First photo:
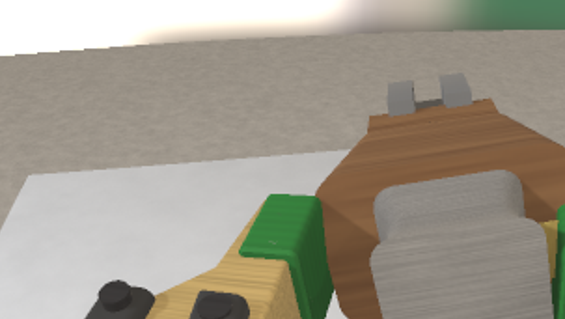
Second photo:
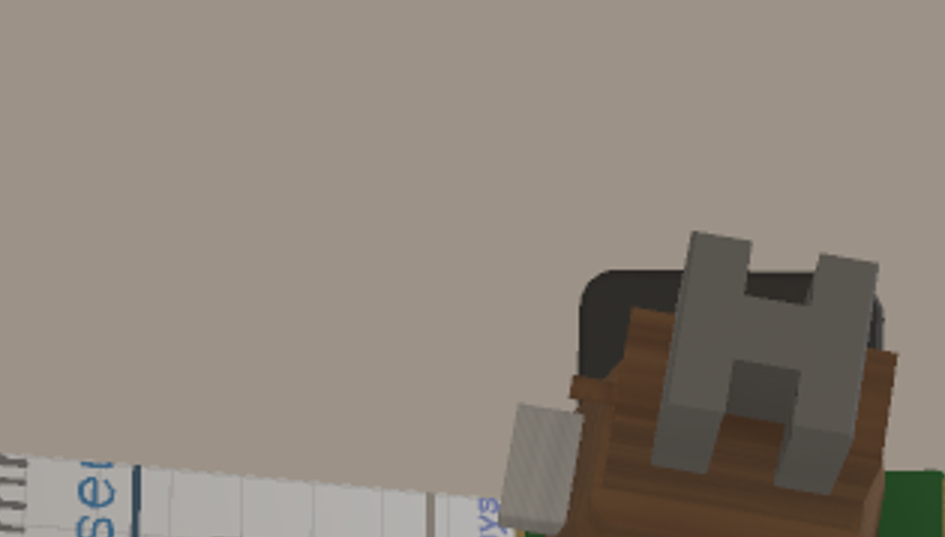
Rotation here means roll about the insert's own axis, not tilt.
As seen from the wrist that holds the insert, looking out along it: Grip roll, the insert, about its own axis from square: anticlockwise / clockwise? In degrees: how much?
anticlockwise, 7°
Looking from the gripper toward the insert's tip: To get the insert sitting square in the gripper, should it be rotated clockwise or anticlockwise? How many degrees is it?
clockwise, 7°
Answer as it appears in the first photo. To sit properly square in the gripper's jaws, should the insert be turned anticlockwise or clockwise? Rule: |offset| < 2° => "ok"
clockwise
